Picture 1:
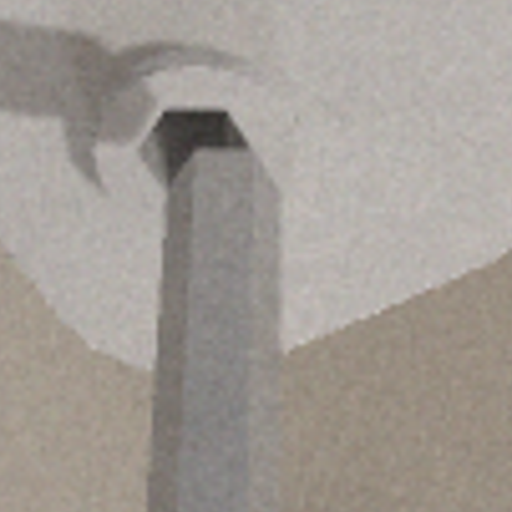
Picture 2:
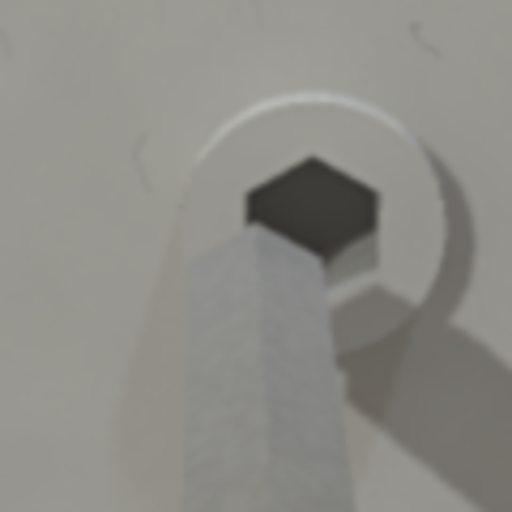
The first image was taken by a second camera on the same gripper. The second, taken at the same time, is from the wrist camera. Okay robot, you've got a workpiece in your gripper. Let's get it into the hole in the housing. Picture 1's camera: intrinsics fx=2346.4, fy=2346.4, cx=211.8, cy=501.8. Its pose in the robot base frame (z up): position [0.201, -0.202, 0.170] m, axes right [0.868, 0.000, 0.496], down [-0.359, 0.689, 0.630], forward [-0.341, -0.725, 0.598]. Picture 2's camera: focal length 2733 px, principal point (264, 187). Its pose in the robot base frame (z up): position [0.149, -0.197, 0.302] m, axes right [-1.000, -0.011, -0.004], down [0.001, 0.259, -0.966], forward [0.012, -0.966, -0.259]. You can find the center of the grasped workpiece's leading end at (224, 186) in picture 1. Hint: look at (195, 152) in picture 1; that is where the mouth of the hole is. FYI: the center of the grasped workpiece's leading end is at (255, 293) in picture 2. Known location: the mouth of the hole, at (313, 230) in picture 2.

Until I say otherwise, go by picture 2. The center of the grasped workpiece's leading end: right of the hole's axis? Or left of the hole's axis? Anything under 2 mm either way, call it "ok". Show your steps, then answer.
Leading end at (255, 293), hole at (313, 230)
Gap along the axis ≈ 8.1 mm
Pushed straight in, it lands at (257, 251)
Its miss has a component of 55.0 px left
Scale that way ≈ 17.27 px/mm
Offset = 55.0 / 17.27 = 3.2 mm
=> left
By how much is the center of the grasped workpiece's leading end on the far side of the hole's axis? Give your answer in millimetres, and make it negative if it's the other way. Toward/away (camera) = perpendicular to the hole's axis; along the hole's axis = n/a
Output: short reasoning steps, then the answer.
Picture 2: leading end at (255, 293), hole at (313, 230)
Picture 1: leading end at (224, 186), hole at (195, 152)
Let g be the gap along the axis, d the offset away from picture 2's camera, and s the offset to the right in picture 2
s ≈ -3.2 mm
In picture 2 it looks 3.4 mm out along the axis: 0.27 g + 0.96 d + 0.04 s = 3.4
In picture 1 it looks 2.4 mm out along the axis: 0.57 g - 0.71 d + 0.4 s = 2.4
Solving: g = 8.2 mm, d = 1.4 mm
=> 1.4
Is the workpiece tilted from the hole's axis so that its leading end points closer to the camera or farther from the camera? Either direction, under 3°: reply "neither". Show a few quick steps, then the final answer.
If it were straight, the workpiece would be seen about 17° from end-on
It's seen about 17° from end-on
Its tail end leans 17 - 17 = 0°
=> neither
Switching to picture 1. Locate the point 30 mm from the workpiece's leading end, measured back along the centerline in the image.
(214, 472)
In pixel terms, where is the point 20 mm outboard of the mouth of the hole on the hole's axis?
(194, 319)
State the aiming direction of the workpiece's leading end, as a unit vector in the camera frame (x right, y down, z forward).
[0.03, -0.70, 0.71]
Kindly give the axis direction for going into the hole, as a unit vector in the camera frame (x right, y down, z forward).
[0.00, -0.69, 0.73]
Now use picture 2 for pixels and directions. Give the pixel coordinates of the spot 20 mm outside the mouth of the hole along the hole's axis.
(315, 338)
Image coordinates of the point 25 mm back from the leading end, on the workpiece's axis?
(263, 453)
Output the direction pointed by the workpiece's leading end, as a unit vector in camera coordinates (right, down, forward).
[-0.02, -0.26, 0.97]
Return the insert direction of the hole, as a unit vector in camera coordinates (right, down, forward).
[0.01, -0.26, 0.97]
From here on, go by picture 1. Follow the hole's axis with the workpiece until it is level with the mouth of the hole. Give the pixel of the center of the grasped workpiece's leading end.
(224, 122)
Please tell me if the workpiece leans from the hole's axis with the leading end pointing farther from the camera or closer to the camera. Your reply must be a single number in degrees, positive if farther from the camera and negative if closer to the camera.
-1
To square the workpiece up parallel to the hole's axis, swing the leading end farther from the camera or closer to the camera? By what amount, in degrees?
farther, 1°
